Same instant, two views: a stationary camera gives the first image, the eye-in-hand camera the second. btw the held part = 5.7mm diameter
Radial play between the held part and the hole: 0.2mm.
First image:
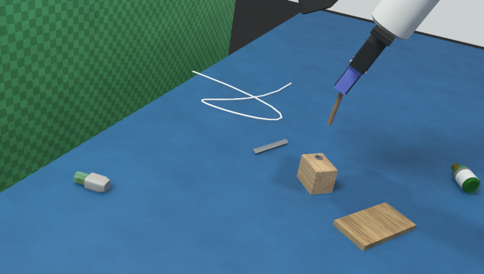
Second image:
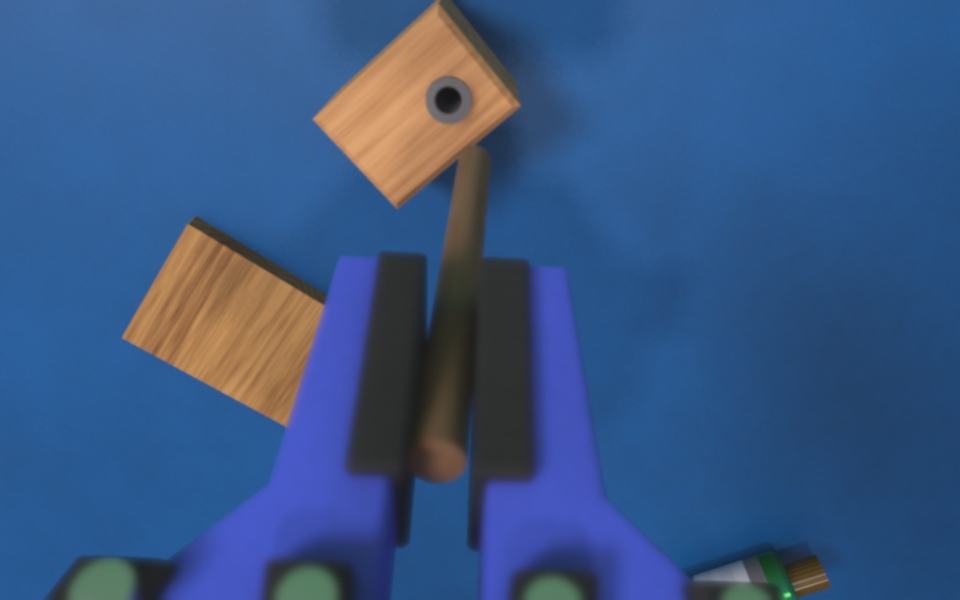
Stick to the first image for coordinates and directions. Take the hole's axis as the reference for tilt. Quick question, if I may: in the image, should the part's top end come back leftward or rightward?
It should come back 6° leftward.

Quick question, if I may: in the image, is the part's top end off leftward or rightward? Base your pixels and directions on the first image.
It is off 6° rightward.

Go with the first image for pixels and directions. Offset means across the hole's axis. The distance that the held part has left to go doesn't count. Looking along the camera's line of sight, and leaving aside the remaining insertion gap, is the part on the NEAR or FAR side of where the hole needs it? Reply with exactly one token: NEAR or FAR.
FAR

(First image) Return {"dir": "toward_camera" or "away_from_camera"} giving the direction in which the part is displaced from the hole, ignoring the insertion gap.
{"dir": "away_from_camera"}

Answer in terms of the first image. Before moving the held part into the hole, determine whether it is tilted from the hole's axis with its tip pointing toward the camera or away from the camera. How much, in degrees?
Away, 3°

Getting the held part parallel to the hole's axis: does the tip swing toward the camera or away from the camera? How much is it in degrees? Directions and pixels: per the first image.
Toward, 3°
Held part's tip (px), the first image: (329, 123)
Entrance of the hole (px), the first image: (318, 156)
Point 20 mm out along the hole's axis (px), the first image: (322, 142)
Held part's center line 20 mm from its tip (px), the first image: (334, 109)
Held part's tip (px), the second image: (474, 160)
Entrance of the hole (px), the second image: (448, 100)
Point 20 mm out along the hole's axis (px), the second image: (444, 121)
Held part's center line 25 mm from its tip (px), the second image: (466, 226)
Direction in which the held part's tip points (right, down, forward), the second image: [0.04, -0.55, 0.84]
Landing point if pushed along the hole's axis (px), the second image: (476, 108)
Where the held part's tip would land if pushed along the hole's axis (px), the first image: (321, 155)

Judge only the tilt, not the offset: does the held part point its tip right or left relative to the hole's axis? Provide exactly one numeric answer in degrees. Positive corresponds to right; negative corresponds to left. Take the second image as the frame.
2

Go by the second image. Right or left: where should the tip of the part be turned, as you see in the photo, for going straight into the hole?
left
